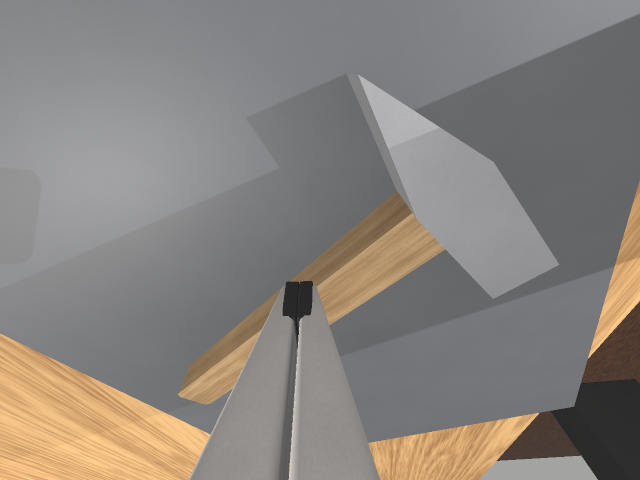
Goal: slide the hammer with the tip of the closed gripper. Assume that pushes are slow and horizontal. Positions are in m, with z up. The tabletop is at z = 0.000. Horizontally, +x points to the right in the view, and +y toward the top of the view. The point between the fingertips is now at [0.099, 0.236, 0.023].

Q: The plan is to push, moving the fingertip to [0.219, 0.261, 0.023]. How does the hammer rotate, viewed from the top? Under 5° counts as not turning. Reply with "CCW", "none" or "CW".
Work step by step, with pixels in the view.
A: The push goes from [300, 296] to [575, 253].
In the view, it goes mostly right.
The center of mass is at [430, 224]. Projected to the push's height, it's at [439, 236].
The push's line passes below the center of mass.
Pushing right, below the center of mass, turns it counterclockwise.
Answer: CCW
